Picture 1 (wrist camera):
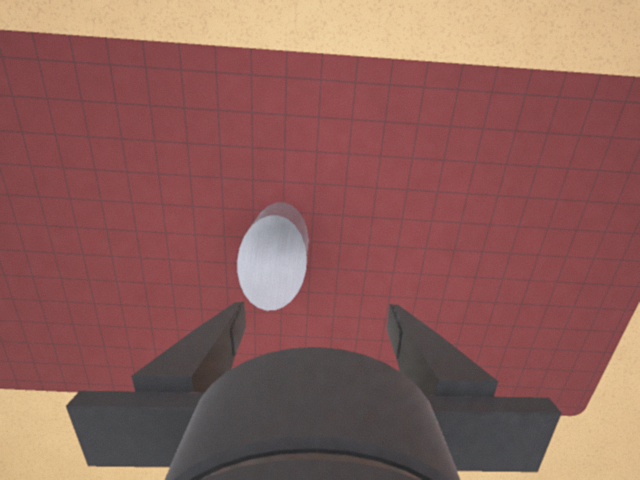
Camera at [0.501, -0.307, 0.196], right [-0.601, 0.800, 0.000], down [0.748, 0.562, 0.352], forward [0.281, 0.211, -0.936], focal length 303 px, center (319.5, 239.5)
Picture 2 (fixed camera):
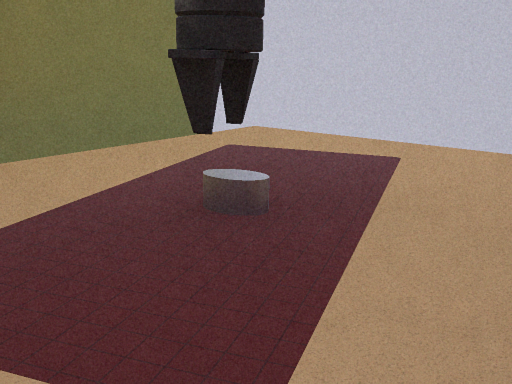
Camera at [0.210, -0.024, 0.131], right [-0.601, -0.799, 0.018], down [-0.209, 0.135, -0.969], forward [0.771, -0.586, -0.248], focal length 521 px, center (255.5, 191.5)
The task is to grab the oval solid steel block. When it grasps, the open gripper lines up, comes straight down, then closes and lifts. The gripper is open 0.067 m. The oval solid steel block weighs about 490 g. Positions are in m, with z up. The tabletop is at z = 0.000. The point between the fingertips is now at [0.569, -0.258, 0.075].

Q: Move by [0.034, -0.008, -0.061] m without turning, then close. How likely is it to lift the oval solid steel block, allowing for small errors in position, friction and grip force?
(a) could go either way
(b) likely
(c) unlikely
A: a

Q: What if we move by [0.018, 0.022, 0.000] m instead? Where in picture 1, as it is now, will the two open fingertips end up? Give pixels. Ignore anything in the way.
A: [263, 360] and [396, 362]
